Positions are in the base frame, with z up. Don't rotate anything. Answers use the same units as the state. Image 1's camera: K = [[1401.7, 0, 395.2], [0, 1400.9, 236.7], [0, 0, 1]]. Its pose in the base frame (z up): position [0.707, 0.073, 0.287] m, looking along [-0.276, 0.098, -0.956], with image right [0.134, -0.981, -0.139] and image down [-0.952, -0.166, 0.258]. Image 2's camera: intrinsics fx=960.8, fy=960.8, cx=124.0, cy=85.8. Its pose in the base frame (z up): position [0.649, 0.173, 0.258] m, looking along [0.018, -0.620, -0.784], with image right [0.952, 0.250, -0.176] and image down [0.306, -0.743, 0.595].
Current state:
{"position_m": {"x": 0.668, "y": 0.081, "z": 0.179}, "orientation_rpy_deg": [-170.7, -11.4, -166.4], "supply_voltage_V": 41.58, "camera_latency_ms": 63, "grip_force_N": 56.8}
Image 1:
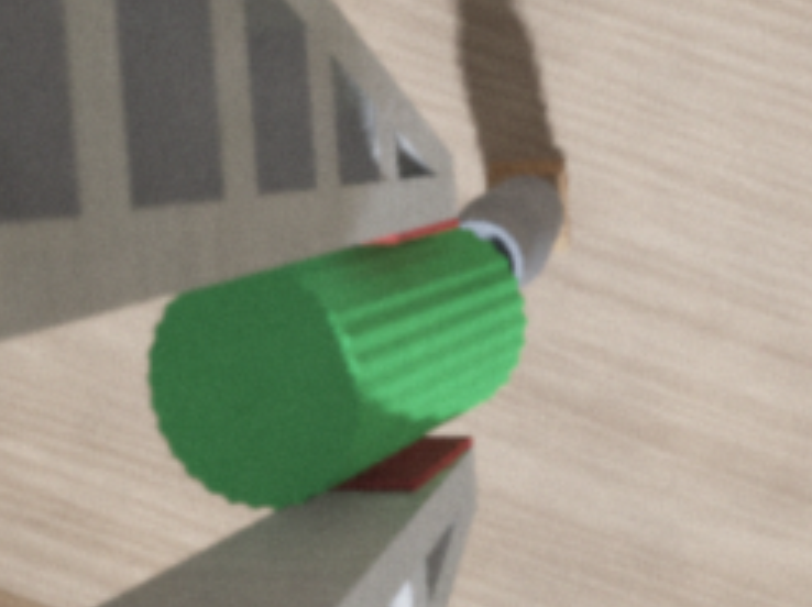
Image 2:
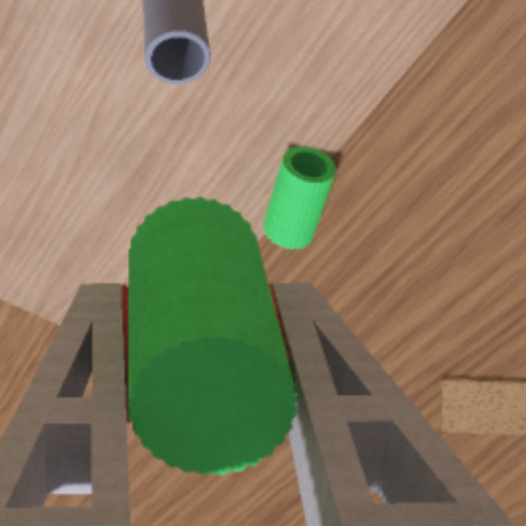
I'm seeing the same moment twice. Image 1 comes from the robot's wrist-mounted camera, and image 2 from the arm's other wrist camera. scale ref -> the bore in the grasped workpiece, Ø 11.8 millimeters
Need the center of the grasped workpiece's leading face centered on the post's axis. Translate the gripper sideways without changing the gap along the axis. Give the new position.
{"x": 0.668, "y": 0.081, "z": 0.179}
